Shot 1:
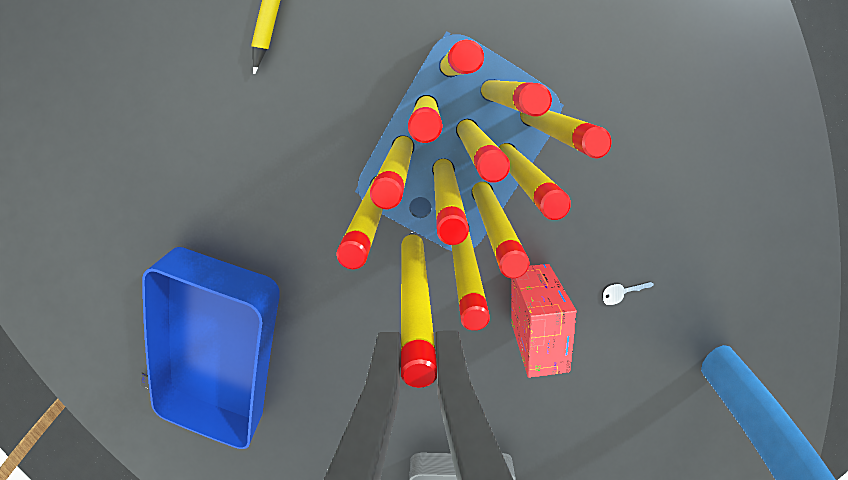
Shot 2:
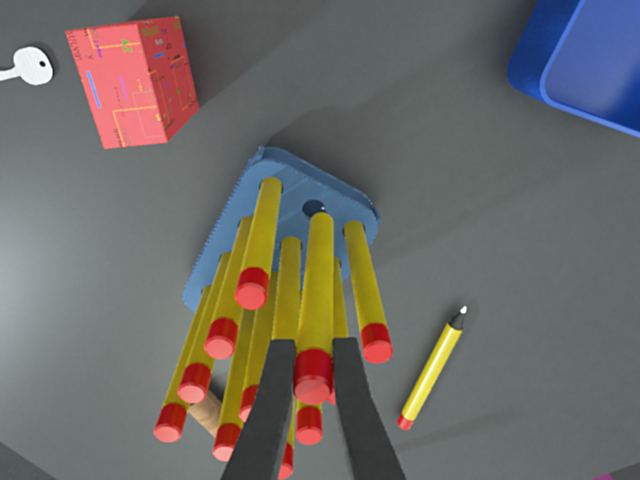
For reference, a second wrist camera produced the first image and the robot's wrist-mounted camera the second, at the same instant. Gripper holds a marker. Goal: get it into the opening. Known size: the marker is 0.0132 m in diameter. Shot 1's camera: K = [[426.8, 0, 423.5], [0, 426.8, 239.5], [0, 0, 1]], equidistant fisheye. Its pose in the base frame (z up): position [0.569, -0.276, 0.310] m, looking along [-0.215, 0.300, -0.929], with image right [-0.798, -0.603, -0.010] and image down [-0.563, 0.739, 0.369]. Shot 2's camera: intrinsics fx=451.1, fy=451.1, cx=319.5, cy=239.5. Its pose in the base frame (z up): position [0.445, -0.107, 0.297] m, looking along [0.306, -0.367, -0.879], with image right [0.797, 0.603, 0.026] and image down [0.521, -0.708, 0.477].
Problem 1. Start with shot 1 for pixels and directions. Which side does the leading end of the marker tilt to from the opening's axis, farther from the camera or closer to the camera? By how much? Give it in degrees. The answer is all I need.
0°
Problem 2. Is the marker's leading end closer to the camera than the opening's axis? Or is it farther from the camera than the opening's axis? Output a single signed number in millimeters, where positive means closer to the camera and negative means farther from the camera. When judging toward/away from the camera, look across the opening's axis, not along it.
-11.1
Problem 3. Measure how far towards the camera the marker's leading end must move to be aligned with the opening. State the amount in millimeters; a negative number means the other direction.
11.1
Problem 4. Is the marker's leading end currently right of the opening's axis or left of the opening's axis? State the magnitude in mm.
4.2 mm left
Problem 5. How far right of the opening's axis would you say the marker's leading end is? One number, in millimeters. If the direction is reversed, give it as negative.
-4.2
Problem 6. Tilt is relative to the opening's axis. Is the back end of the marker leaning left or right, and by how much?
Right, 3°
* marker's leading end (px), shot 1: (411, 232)
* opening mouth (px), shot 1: (420, 207)
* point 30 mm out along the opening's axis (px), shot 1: (419, 222)
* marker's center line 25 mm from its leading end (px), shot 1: (412, 247)
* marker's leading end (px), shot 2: (322, 208)
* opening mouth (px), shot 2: (313, 210)
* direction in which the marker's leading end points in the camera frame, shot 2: [0.03, -0.48, 0.88]
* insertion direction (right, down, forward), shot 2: [-0.03, -0.48, 0.88]
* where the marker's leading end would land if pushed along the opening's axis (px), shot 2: (321, 194)
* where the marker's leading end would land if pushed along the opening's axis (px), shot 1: (413, 222)
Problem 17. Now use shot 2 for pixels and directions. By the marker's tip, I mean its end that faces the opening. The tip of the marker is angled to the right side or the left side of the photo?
It is angled to the right side.
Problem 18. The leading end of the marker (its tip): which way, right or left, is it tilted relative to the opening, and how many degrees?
Right, 3°
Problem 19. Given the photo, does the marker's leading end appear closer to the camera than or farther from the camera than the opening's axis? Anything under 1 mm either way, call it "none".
closer
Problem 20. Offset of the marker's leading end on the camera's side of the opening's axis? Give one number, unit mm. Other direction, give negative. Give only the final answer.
10.4
